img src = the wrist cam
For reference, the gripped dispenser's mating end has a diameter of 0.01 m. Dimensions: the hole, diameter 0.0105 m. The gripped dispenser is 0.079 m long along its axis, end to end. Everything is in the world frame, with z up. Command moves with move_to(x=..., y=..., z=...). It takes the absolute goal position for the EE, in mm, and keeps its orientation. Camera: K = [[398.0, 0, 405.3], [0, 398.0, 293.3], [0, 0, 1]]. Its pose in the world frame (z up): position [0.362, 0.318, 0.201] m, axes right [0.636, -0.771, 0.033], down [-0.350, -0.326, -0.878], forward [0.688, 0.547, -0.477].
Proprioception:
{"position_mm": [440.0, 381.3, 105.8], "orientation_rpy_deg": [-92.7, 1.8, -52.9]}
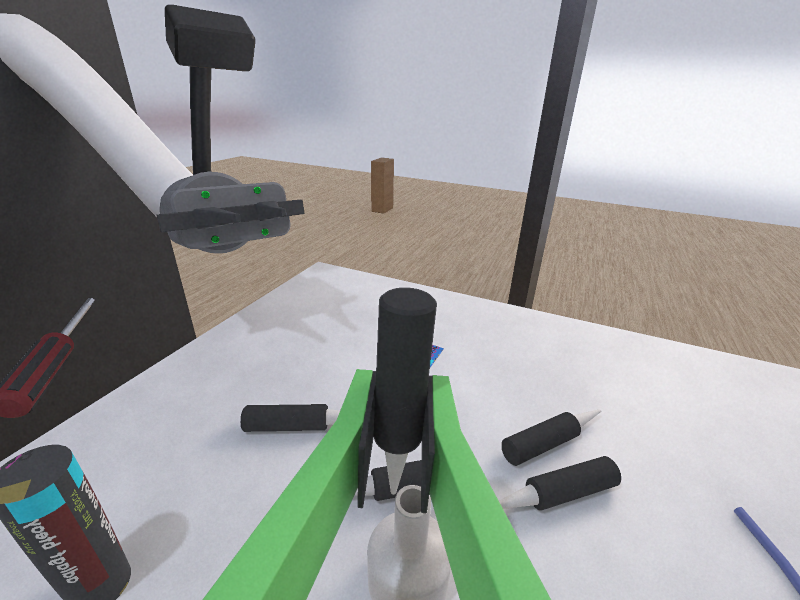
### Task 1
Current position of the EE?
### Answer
[440.0, 381.3, 105.8]
